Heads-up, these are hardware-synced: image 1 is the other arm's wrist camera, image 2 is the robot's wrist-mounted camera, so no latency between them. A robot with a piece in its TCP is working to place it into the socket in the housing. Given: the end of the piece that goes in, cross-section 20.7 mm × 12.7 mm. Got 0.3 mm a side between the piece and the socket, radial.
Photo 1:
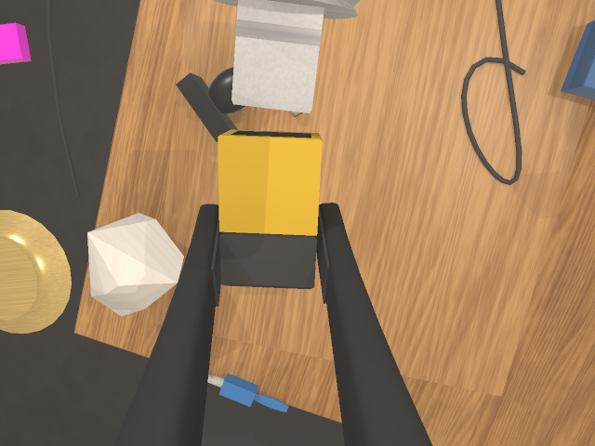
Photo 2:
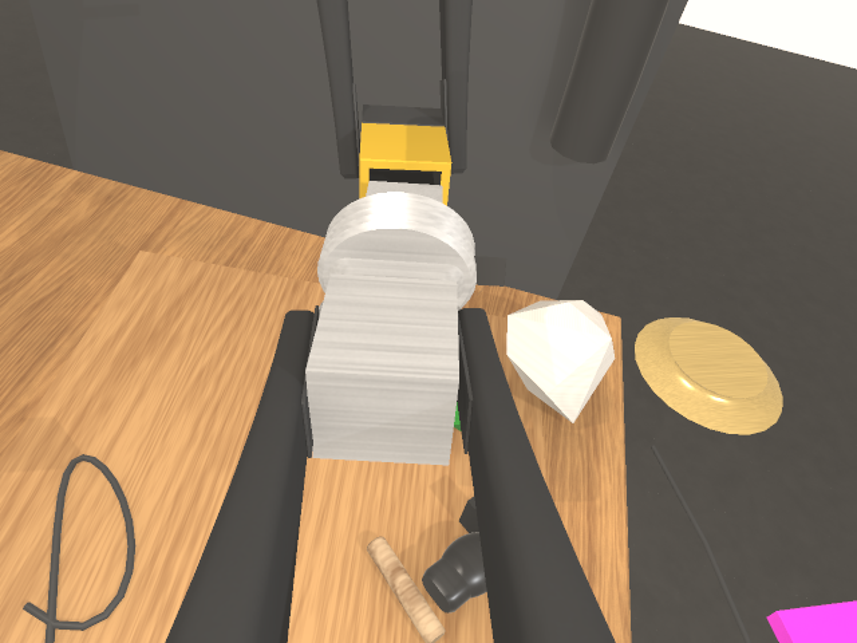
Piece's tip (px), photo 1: (272, 107)
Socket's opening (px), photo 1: (272, 134)
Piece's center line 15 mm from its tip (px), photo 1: (278, 48)
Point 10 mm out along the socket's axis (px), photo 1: (273, 96)
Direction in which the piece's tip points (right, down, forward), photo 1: [-0.12, 0.94, 0.31]
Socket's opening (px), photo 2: (404, 190)
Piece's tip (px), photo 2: (405, 202)
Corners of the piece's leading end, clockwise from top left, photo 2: (371, 180), (440, 185), (437, 222), (371, 218)
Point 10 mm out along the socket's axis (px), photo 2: (405, 207)
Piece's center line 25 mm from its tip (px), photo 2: (400, 247)
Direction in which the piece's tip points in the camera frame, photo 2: [0.02, -0.62, 0.78]
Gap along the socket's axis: 7.1 mm
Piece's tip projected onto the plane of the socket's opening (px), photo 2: (404, 190)
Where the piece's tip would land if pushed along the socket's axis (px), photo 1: (272, 134)

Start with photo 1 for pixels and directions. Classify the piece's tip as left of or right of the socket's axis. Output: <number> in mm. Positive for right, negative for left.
0.0

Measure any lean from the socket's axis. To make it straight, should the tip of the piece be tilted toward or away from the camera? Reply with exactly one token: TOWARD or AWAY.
TOWARD

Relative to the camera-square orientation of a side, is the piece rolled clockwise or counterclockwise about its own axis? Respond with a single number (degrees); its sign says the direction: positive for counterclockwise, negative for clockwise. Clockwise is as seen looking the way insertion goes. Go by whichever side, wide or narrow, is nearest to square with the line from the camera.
-3
